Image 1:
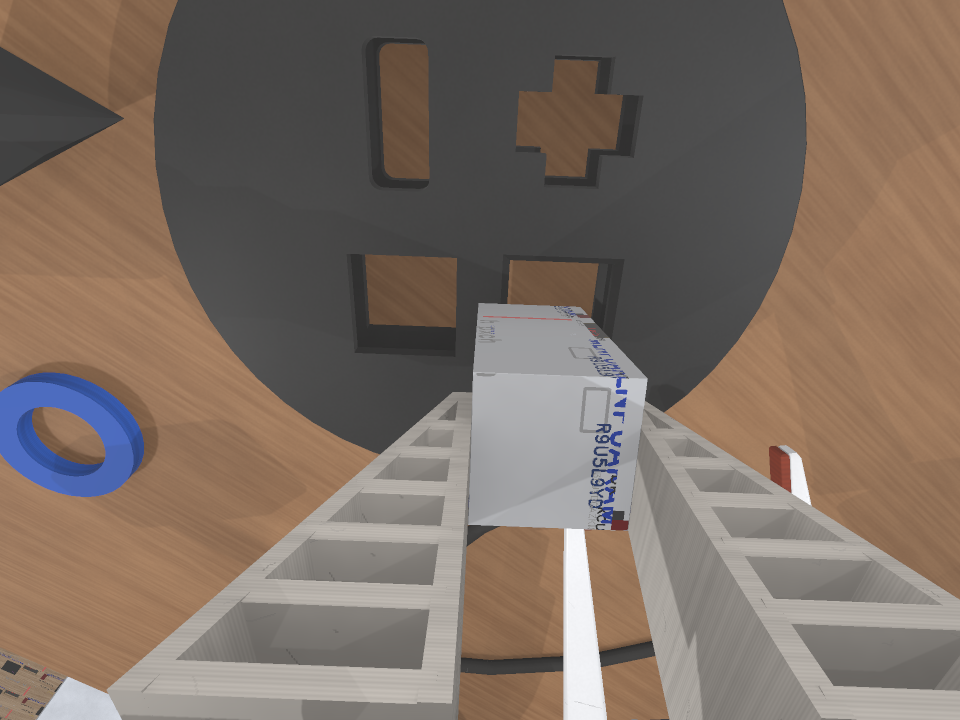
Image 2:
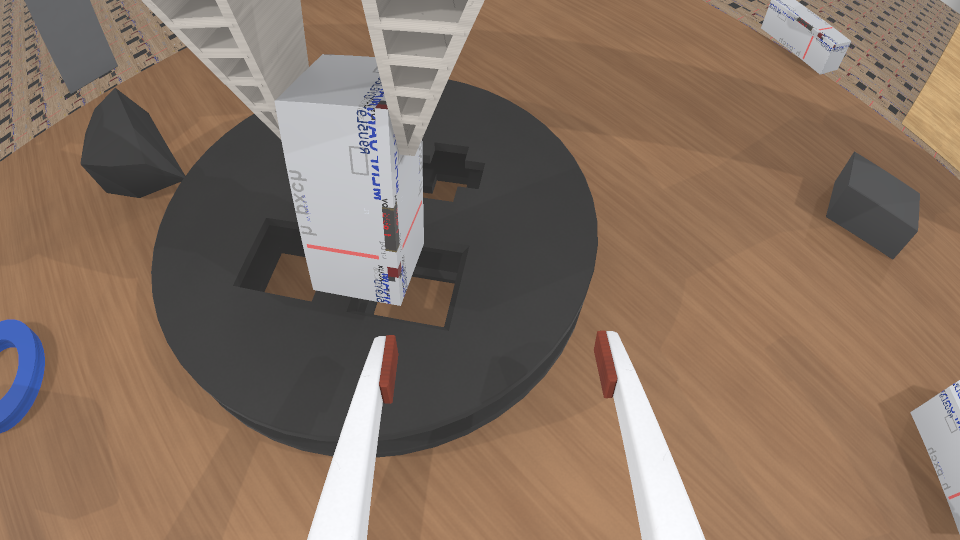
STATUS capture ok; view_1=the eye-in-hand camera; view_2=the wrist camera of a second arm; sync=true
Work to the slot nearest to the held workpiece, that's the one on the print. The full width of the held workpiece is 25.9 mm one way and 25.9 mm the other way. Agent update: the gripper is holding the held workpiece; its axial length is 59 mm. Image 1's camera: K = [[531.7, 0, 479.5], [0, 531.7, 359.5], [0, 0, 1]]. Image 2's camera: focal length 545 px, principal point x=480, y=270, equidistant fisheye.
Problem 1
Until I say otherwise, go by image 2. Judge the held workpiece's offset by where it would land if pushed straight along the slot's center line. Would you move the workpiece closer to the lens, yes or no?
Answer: No
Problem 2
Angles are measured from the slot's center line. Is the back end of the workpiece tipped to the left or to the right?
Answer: right
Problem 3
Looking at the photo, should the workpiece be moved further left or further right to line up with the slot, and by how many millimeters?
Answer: Further right, 11.0 mm
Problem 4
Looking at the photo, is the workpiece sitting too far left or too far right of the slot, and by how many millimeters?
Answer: Too far left, 11.0 mm
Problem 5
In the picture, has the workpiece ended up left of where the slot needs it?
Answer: Yes
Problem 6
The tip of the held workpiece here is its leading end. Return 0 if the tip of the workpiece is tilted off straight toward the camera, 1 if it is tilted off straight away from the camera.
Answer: 0
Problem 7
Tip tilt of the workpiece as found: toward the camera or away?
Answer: As found, the tip is tilted 10° toward the camera.
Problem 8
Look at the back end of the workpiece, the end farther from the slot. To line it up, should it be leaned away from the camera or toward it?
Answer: Toward it
